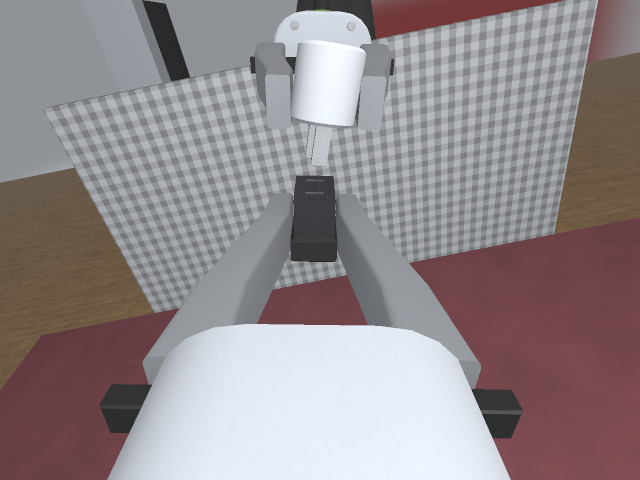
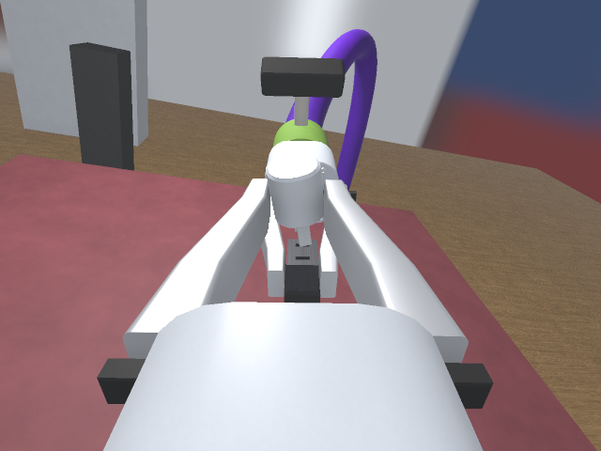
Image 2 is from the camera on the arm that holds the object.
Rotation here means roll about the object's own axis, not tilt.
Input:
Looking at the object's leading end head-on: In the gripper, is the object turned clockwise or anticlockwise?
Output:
clockwise

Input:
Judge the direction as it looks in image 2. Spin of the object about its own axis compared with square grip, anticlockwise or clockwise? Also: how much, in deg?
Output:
12 degrees anticlockwise
